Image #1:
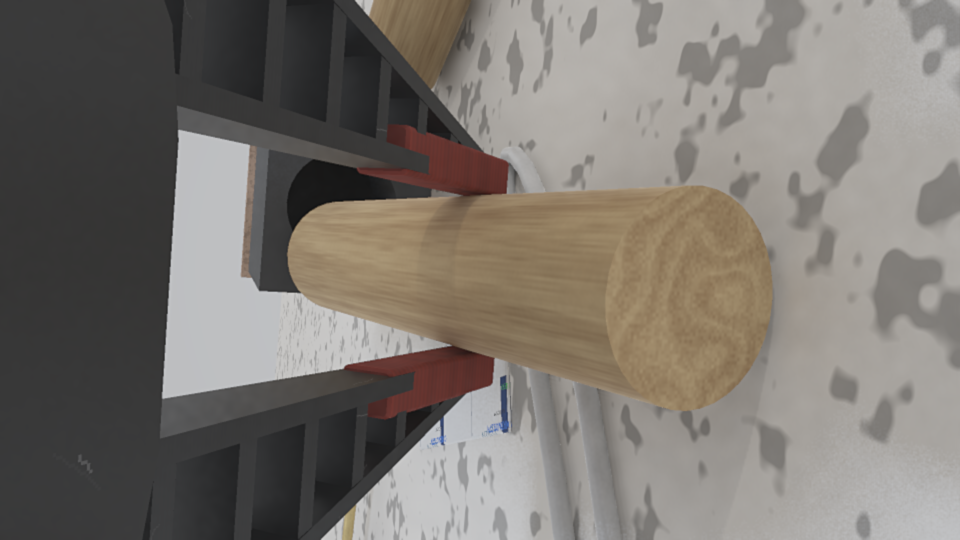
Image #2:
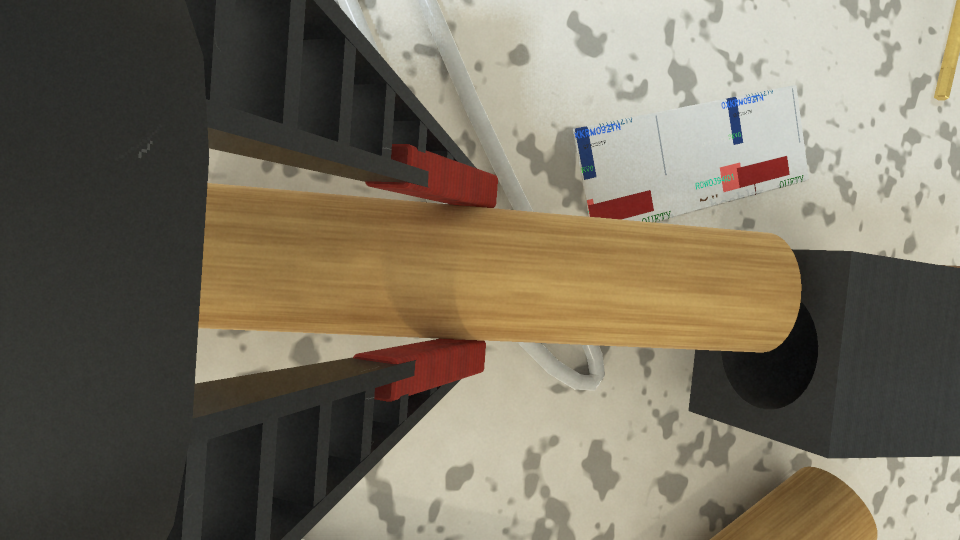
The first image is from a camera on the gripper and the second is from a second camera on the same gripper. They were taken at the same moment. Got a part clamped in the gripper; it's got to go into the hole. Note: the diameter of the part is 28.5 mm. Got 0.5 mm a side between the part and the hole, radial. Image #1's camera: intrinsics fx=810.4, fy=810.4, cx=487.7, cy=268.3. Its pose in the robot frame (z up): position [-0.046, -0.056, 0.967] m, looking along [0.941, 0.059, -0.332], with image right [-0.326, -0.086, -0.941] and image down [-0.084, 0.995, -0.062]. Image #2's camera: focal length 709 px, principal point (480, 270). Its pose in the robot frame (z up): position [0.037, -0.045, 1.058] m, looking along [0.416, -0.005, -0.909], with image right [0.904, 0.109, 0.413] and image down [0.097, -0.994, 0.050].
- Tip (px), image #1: (341, 256)
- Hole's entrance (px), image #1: (343, 206)
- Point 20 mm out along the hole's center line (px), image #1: (356, 208)
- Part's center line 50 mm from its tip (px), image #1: (423, 266)
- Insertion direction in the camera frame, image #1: [-0.33, -0.09, 0.94]
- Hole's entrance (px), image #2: (765, 347)
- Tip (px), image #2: (760, 292)
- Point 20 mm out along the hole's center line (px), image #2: (701, 342)
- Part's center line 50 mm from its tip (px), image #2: (562, 279)
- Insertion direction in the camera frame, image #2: [0.90, 0.10, 0.42]
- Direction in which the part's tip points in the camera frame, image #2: [0.97, 0.07, 0.24]
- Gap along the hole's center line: 4 mm
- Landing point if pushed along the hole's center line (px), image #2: (772, 293)
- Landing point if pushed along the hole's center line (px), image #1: (338, 255)
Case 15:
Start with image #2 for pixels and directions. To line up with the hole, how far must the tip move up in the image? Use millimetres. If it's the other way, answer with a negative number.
-13
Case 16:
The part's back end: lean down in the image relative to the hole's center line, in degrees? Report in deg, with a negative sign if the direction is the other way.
2
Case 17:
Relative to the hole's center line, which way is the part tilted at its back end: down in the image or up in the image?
Down
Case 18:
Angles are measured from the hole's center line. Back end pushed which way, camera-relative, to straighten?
Toward the camera.
